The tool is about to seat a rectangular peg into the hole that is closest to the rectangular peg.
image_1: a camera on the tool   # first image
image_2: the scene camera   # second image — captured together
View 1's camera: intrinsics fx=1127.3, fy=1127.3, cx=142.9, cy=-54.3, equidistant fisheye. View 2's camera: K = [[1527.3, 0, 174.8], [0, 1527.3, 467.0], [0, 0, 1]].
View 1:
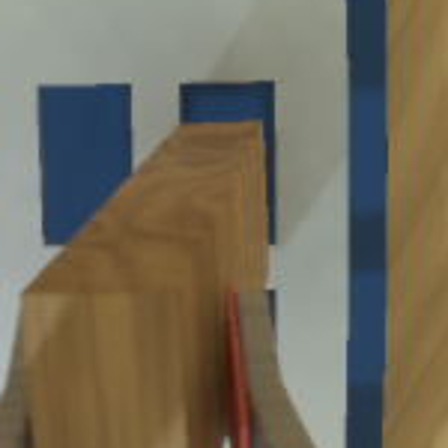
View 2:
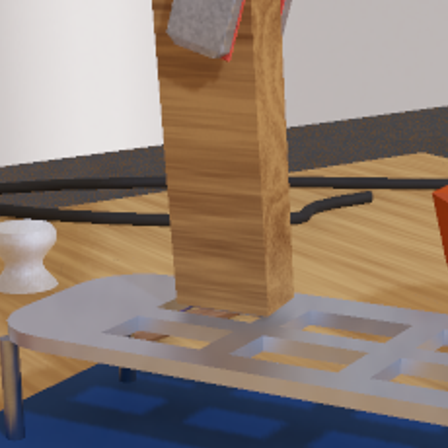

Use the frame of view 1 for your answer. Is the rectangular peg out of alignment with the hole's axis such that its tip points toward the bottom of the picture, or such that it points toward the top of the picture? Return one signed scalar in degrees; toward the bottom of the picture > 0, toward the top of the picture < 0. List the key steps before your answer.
Tip at (224, 199)
50 mm back along its center line: (179, 290)
If it were straight, that would be at (217, 289)
The difference has a component of 2.0 px toward the bottom of the picture
At about 7.6 px/mm, that's 2.0 / 7.6 = 0.3 mm
Its rear end leans asin(0.3 / 50) = 0° that way
Answer: 0

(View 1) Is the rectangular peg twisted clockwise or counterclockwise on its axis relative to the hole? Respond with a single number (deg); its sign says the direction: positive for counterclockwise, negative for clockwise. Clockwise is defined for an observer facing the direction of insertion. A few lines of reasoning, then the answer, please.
Across its tip, its midline runs from (183, 200) to (266, 198)
Matched to the hole, that would run from (182, 199) to (266, 199)
So it's rolled about 2° counterclockwise
Answer: 2

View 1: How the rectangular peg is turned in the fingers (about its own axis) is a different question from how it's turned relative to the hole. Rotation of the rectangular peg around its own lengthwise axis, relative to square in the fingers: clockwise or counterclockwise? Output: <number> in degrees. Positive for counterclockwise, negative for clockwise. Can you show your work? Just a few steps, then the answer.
Across its tip, its midline runs from (183, 200) to (266, 198)
Square in the fingers, that would run from (182, 199) to (266, 199)
So it's rolled about 2° counterclockwise
Answer: 2

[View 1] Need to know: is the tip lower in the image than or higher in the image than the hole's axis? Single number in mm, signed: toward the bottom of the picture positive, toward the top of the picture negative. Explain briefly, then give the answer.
Tip at (224, 199), hole at (228, 164)
Gap along the axis ≈ 2.6 mm
Pushed straight in, it lands at (224, 195)
Its miss has a component of 31.0 px toward the bottom of the picture
Scale that way ≈ 5.77 px/mm
Offset = 31.0 / 5.77 = 5.4 mm
Answer: 5.4
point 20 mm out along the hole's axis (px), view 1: (226, 190)
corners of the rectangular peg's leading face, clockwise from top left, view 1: (178, 124), (262, 120), (269, 272), (187, 274)
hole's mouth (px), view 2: (218, 306)
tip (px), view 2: (235, 300)
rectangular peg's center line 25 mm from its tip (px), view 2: (229, 204)
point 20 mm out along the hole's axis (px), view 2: (217, 229)
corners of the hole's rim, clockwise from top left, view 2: (155, 307), (188, 292), (282, 306), (250, 322)
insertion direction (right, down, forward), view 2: [0.03, 0.92, 0.38]
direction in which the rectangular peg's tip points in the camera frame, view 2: [0.08, 0.89, 0.45]
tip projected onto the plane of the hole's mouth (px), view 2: (235, 310)

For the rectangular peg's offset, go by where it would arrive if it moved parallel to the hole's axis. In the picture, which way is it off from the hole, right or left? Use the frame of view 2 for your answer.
right
